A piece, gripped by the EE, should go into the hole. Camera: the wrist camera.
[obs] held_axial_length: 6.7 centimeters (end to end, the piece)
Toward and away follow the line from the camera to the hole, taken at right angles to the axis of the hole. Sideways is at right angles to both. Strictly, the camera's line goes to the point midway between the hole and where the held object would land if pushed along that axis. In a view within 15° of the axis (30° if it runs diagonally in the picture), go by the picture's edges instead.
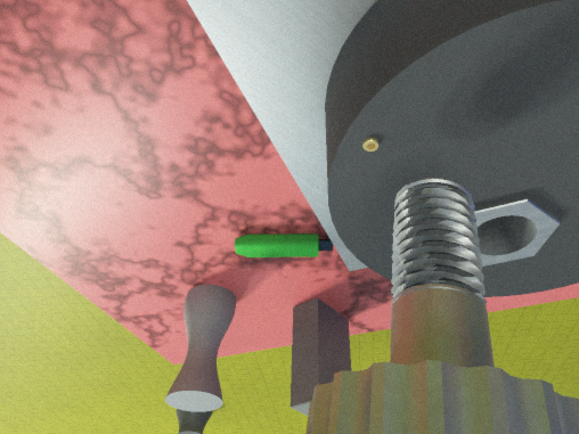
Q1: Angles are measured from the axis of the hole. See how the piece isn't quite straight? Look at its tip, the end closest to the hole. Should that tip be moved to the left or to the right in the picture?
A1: Left

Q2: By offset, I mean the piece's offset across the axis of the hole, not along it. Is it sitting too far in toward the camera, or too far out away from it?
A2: Too far in toward the camera

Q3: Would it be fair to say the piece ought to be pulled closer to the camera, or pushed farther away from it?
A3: pushed

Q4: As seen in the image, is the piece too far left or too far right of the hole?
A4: Too far left

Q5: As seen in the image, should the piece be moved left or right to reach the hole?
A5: Right

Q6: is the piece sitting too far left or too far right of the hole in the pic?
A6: too far left
